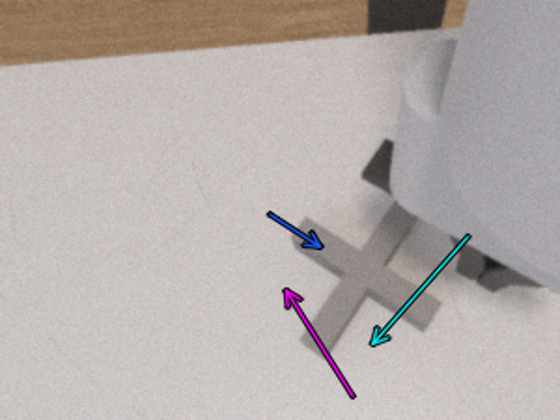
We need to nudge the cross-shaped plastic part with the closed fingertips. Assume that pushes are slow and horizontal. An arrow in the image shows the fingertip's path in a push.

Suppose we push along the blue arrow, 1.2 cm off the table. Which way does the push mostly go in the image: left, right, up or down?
right

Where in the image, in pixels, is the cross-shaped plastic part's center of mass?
(364, 274)

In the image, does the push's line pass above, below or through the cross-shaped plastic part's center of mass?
Through it

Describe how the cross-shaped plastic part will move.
It slides along with almost no turn.
